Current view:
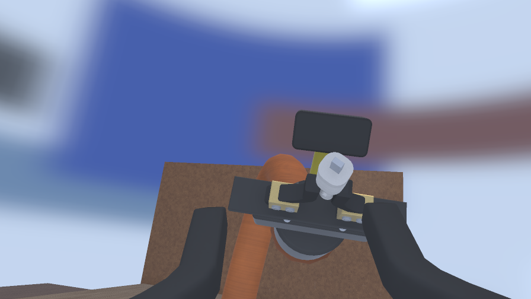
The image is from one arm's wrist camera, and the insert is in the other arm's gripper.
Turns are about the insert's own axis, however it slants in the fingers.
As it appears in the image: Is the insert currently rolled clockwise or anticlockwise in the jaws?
clockwise
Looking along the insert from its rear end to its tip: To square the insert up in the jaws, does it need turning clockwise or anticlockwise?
clockwise
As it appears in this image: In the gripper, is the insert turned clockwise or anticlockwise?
clockwise
